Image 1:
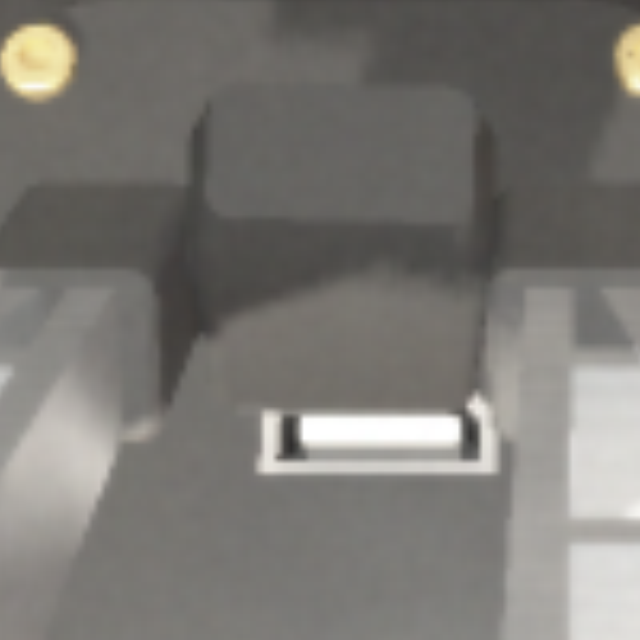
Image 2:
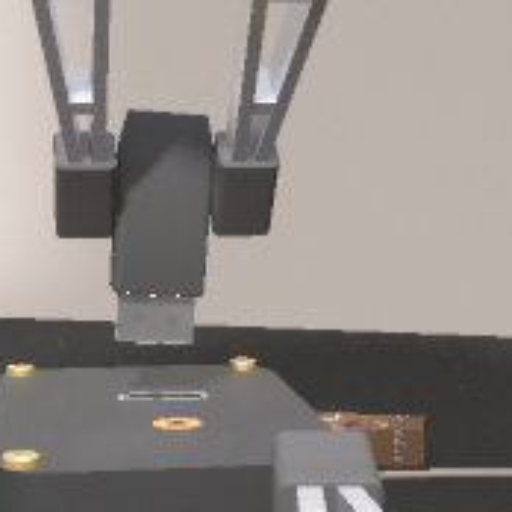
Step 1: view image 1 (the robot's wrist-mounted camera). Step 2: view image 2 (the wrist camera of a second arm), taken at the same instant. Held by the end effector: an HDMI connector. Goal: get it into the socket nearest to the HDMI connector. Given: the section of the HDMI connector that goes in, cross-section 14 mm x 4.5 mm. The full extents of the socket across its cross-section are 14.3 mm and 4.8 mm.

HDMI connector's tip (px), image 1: [344, 384]
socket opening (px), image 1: [378, 426]
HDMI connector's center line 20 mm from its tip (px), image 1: [343, 285]
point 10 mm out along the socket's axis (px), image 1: [368, 384]
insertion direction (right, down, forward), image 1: [0.01, 0.35, 0.94]
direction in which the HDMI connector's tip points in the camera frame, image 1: [-0.07, 0.34, 0.94]
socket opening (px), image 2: [162, 395]
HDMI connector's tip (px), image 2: [153, 341]
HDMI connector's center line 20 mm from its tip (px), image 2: [160, 231]
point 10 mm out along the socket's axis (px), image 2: [161, 342]
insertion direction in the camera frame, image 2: [0.00, 0.97, 0.24]
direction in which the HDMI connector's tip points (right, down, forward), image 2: [-0.08, 0.97, 0.23]
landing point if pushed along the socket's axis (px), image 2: [153, 396]
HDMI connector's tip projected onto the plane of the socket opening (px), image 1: [357, 428]
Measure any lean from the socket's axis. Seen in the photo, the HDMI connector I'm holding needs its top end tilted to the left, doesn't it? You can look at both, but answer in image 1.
Yes
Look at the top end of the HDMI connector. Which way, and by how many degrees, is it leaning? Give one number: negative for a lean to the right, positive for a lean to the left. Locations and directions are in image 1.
-4.4°
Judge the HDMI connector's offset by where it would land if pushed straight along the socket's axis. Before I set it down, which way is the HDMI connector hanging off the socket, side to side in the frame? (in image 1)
Left
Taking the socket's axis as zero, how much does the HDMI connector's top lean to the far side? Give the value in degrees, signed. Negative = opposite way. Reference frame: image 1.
-1.4
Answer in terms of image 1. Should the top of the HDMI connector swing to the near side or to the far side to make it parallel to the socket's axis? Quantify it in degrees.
1.4 degrees to the far side
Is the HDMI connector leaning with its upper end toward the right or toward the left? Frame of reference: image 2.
Its upper end is leaning toward the right.
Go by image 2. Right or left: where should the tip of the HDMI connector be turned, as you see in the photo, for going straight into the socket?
right
